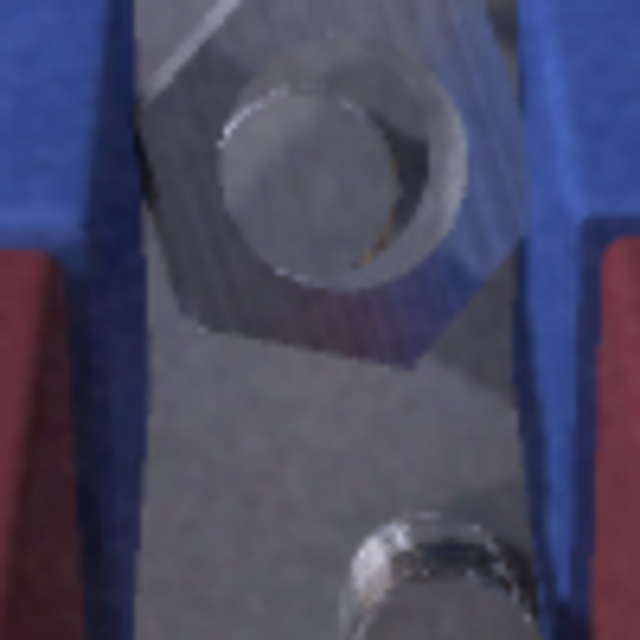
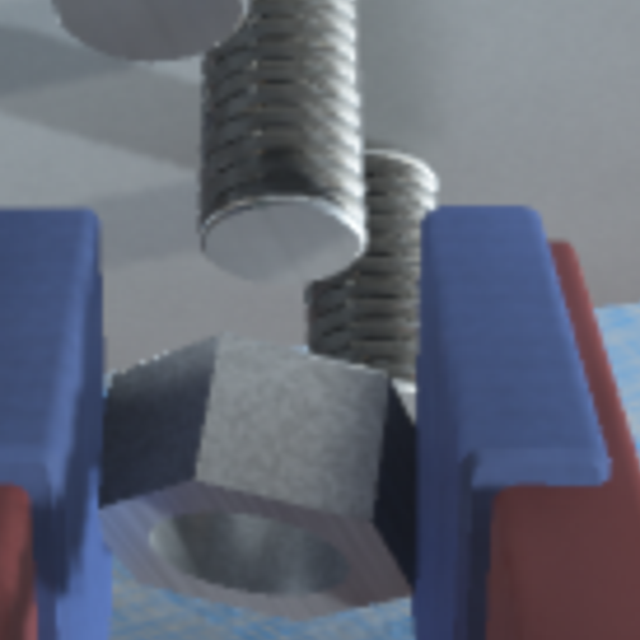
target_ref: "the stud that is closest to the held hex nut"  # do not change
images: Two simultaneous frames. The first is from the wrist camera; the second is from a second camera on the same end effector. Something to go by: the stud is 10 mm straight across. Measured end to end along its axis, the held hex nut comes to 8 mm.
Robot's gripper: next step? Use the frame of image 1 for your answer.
Tilt the held hex nut's back end 9 degrees left, pivoting on its leading end. Shift the held hex nut 0.6 mm left and 1.9 mm down in the image. Then slide it straight on.
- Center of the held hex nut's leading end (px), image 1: [314, 156]
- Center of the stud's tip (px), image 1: [301, 189]
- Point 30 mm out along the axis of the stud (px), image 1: [298, 223]
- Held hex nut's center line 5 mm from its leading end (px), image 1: [331, 159]
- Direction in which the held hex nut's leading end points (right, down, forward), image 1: [-0.18, 0.15, 0.97]
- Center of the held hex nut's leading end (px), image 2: [272, 410]
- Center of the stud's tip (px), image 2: [282, 246]
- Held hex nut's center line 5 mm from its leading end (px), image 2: [258, 494]
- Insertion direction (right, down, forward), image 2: [0.01, -0.80, 0.60]
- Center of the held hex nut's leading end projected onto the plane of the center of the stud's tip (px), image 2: [271, 262]
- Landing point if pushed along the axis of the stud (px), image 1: [314, 149]
